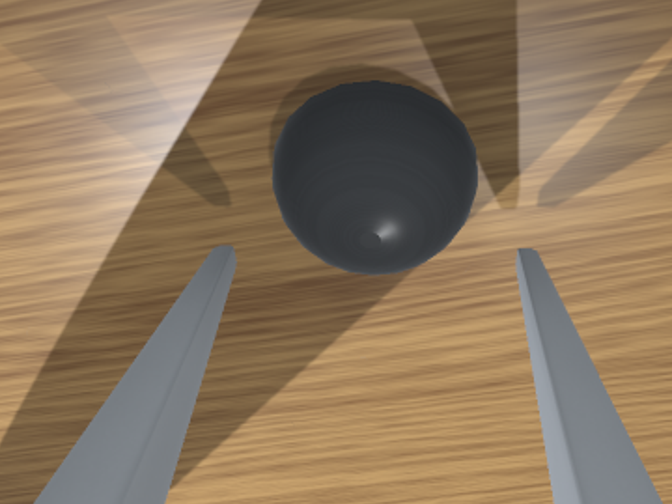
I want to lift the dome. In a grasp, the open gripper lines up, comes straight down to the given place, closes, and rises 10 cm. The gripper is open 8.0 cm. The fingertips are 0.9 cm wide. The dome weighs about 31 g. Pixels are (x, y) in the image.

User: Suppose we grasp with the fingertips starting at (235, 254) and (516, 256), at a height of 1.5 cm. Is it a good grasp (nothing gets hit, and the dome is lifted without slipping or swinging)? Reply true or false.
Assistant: false
